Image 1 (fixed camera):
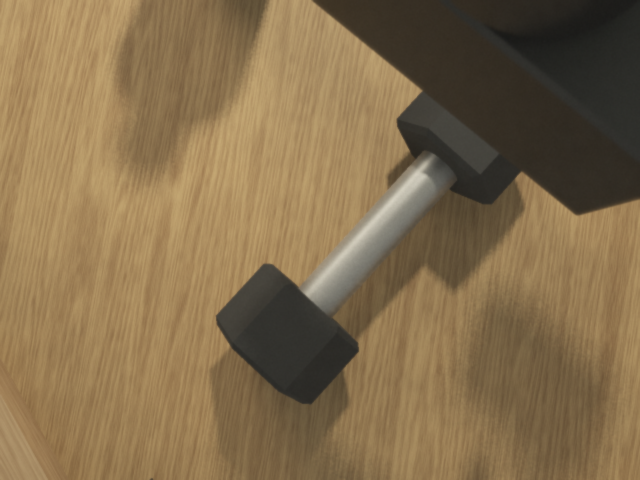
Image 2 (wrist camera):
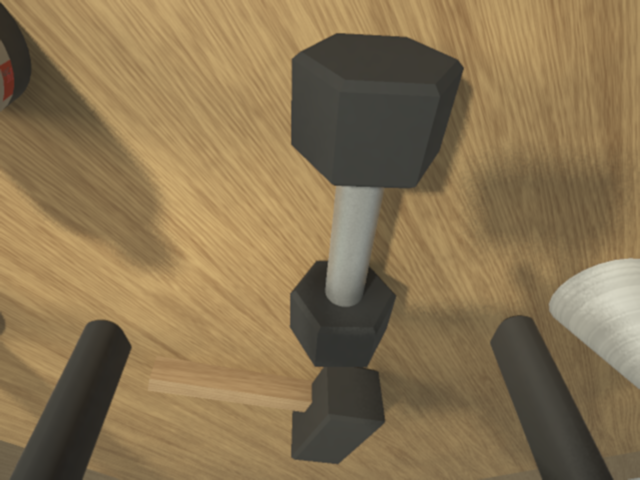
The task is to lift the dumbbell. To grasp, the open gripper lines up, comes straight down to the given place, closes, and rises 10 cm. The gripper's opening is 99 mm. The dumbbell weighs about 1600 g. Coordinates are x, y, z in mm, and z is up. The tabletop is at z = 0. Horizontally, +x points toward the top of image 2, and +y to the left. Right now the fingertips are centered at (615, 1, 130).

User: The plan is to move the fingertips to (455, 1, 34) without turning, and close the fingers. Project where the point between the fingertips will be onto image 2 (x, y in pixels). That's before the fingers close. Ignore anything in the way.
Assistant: (314, 345)

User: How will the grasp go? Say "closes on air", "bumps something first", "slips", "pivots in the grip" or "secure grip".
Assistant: closes on air
